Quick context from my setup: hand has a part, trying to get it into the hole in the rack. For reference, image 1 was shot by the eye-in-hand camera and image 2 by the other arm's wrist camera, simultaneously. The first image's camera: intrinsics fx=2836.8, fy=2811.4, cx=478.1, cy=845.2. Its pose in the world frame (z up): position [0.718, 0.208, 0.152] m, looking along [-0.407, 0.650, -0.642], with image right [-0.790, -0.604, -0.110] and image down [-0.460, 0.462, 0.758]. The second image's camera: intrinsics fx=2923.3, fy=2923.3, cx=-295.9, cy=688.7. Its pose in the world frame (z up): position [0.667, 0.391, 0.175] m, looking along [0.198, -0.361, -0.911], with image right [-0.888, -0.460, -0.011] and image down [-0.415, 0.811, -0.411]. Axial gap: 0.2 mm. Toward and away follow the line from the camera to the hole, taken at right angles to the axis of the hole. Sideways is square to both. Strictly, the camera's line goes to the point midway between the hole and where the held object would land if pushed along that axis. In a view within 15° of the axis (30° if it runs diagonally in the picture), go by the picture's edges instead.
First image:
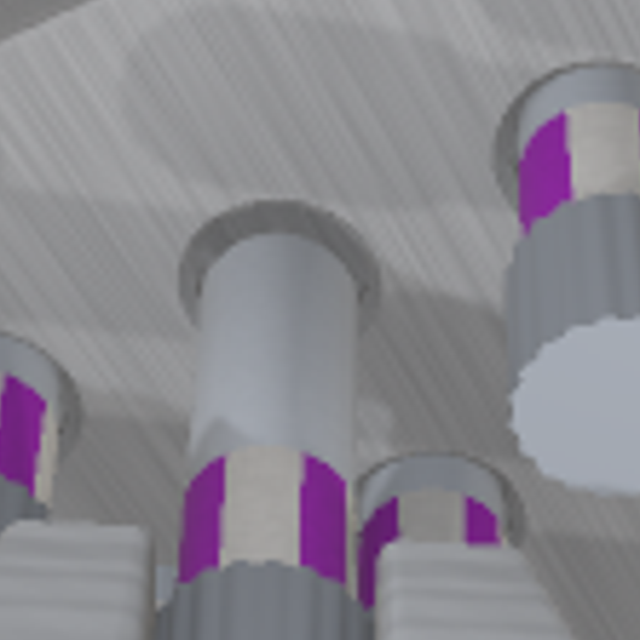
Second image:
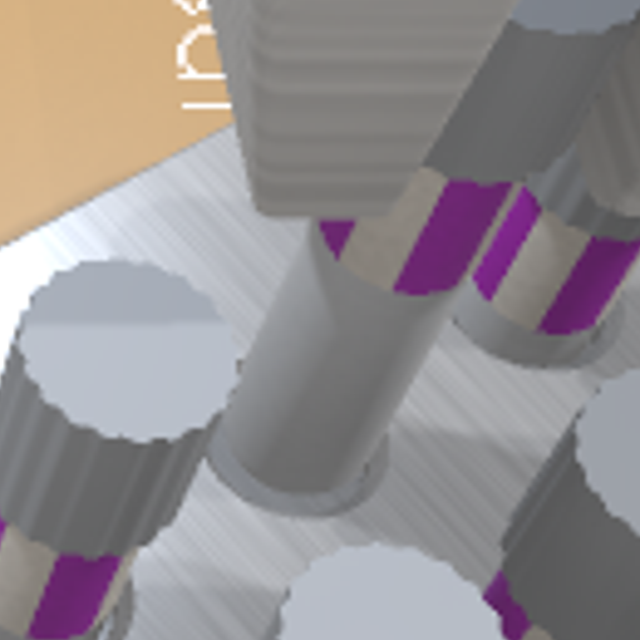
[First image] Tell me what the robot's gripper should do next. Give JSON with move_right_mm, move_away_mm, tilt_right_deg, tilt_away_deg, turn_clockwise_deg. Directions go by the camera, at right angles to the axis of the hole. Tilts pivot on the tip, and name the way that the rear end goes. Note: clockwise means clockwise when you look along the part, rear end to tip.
{"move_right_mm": 0.0, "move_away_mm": -0.3, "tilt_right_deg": 0, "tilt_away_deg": 0, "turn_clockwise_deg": 0}
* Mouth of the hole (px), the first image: (280, 286)
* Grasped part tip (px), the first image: (279, 291)
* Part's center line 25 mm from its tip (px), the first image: (266, 582)
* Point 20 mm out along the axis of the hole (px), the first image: (269, 512)
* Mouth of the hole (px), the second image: (292, 435)
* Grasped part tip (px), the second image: (293, 437)
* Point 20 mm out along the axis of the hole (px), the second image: (402, 217)
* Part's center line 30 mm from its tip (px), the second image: (469, 91)
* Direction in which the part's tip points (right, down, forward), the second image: [-0.11, 0.48, 0.87]
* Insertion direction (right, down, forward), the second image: [-0.11, 0.48, 0.87]
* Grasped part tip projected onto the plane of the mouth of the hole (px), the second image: (292, 439)
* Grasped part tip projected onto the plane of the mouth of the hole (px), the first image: (279, 290)
